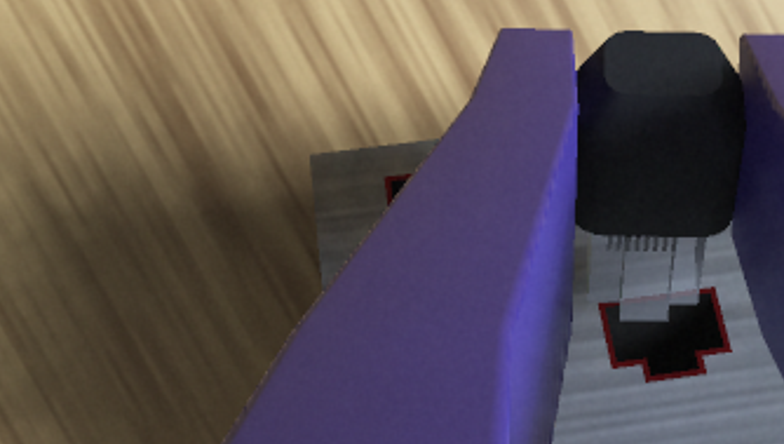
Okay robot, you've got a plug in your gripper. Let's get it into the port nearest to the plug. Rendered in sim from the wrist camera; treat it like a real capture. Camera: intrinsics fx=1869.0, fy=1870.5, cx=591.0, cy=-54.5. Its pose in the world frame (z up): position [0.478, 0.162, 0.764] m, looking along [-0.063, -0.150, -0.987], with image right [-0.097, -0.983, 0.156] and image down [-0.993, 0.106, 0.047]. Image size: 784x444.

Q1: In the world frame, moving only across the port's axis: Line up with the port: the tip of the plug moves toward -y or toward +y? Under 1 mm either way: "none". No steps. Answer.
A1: -y
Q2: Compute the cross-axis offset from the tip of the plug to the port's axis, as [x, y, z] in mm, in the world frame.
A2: [-1.0, -2.7, 1.0]
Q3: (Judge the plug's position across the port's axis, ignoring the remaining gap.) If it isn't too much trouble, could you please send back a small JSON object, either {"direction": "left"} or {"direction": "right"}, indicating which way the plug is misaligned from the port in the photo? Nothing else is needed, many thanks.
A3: {"direction": "left"}
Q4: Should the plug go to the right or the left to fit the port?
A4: It should go to the right.
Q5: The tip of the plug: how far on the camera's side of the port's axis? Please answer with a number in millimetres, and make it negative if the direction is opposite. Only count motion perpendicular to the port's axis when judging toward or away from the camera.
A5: -0.6
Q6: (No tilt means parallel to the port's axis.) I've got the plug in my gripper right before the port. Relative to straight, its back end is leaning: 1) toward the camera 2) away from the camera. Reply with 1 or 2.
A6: 2
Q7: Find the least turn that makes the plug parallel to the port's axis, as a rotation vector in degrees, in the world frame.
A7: [0, -3, 0]
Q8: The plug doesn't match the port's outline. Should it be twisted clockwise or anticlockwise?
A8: anticlockwise
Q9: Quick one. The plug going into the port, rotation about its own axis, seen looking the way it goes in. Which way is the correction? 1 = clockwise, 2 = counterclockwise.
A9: 2
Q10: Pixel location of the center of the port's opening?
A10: [664, 327]
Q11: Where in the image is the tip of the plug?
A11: [641, 278]
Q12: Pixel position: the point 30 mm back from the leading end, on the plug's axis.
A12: [659, 94]
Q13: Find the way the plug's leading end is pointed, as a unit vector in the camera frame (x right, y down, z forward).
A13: [-0.04, 0.71, 0.70]
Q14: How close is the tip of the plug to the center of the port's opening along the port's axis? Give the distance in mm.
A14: 8.1 mm
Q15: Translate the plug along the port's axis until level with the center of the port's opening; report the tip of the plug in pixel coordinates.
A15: [637, 319]
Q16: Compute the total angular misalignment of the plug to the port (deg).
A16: 3 degrees
